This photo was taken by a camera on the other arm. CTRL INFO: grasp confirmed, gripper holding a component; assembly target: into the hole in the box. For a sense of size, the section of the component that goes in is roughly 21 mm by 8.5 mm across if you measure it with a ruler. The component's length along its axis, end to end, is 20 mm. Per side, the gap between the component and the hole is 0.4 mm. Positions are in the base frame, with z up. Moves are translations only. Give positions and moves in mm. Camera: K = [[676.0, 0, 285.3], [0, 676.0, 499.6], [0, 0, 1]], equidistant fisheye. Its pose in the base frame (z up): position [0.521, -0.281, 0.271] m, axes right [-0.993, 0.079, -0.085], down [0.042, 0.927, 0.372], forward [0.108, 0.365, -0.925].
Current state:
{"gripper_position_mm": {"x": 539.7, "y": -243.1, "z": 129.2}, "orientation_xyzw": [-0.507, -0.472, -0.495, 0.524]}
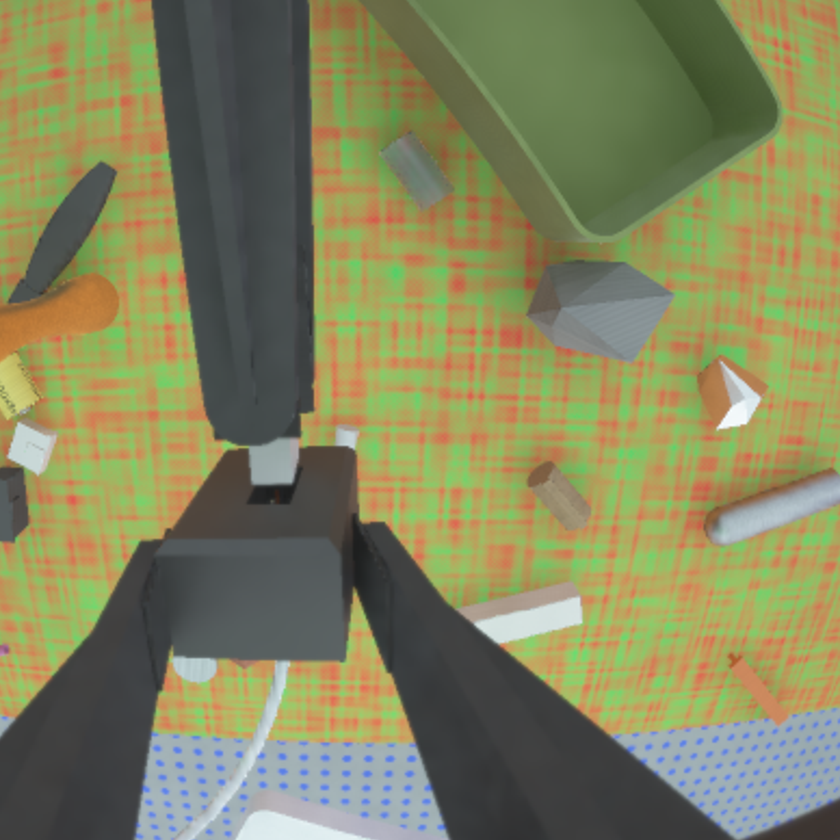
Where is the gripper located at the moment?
{"x": 539.7, "y": -243.1, "z": 129.2}
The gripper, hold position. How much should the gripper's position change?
{"x": 0.0, "y": 0.0, "z": 0.0}
